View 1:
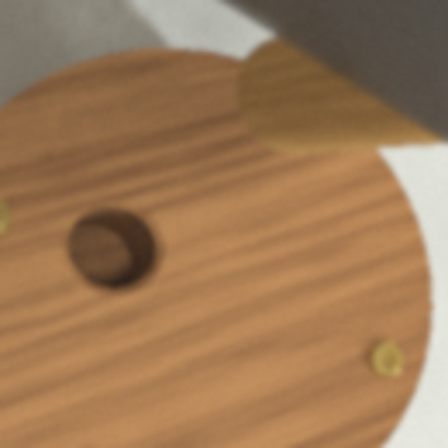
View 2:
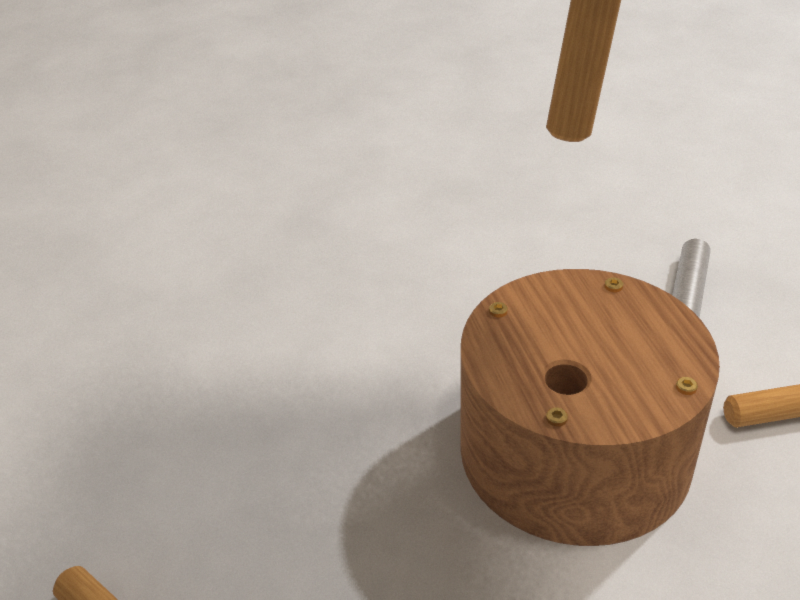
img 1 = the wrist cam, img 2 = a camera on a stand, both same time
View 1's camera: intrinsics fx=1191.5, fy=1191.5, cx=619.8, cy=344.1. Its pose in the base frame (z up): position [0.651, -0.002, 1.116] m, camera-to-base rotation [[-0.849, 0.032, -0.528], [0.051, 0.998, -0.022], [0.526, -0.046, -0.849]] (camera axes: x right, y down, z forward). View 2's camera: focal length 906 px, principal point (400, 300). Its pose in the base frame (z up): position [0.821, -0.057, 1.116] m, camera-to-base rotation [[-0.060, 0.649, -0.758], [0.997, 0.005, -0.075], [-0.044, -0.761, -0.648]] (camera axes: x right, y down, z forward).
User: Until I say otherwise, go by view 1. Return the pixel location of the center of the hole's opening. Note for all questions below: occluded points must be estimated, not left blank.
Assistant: (113, 246)
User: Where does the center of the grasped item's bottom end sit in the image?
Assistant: (284, 96)
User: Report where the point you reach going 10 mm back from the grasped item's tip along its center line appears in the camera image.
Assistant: (332, 89)
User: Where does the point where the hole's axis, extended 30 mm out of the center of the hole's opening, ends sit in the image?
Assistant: (149, 221)
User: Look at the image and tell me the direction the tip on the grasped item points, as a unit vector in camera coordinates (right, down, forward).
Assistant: [-0.67, -0.09, 0.74]
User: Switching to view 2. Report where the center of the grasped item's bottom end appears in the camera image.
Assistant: (567, 135)
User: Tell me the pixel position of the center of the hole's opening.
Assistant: (566, 376)
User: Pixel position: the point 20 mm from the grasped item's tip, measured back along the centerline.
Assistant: (583, 58)
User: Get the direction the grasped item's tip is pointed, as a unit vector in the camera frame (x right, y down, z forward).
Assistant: [-0.11, 0.86, 0.50]
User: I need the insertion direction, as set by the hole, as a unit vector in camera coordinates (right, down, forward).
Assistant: [0.04, 0.76, 0.65]
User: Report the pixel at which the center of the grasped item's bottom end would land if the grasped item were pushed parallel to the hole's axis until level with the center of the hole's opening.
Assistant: (547, 368)
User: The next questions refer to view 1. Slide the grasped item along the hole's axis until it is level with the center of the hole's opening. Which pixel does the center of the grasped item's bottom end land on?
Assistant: (135, 212)
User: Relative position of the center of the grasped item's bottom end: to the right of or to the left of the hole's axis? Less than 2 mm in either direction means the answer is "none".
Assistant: Right
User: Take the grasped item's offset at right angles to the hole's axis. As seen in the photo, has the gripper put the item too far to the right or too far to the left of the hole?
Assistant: It has put it too far to the right.
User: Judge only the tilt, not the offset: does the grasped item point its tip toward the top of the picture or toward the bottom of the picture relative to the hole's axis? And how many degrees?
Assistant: Up, 7°
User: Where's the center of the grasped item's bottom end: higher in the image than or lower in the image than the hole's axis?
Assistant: Higher
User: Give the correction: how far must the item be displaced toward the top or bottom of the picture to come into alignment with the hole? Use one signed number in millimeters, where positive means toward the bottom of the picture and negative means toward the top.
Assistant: +5.8 mm
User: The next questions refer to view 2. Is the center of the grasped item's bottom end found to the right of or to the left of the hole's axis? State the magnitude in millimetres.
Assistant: Left, 6.1 mm
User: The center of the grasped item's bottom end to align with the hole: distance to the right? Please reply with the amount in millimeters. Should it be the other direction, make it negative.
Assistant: 6.1
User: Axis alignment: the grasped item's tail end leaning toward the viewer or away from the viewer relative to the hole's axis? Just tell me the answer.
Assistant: Away
